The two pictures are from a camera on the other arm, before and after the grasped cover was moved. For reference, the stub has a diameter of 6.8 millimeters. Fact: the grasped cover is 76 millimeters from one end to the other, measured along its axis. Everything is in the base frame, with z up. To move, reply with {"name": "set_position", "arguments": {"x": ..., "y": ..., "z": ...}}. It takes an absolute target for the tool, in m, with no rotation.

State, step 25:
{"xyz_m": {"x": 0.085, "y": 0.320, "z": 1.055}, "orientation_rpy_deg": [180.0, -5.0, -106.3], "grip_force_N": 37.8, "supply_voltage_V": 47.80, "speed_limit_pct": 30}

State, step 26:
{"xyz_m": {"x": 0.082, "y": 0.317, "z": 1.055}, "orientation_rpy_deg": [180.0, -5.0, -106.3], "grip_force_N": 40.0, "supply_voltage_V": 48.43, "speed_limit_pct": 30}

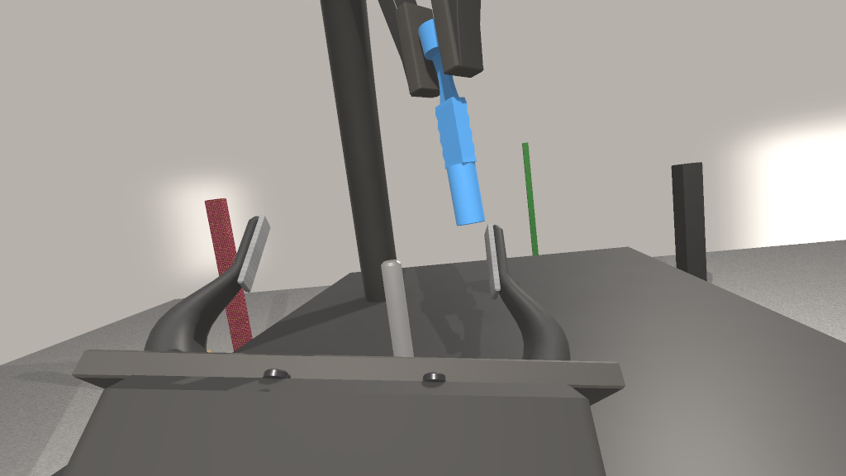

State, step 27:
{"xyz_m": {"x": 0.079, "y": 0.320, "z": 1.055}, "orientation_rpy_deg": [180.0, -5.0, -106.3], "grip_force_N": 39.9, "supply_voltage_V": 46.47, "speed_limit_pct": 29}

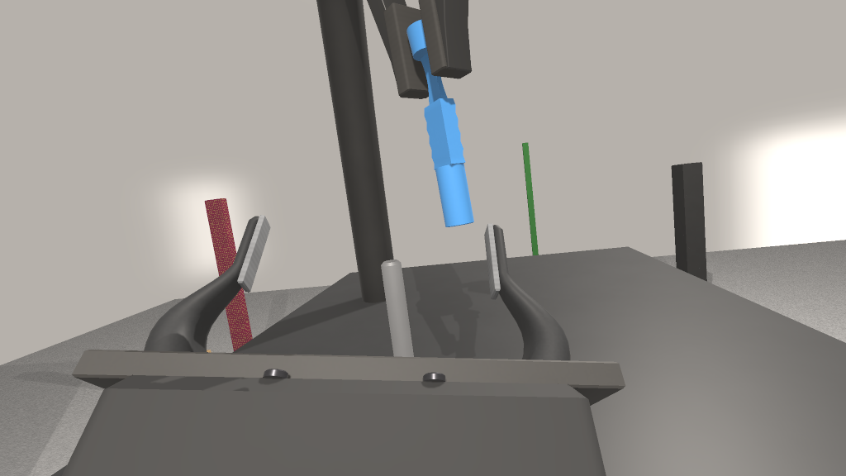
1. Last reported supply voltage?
46.47 V
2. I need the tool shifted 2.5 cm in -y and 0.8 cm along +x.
{"name": "set_position", "arguments": {"x": 0.087, "y": 0.295, "z": 1.055}}
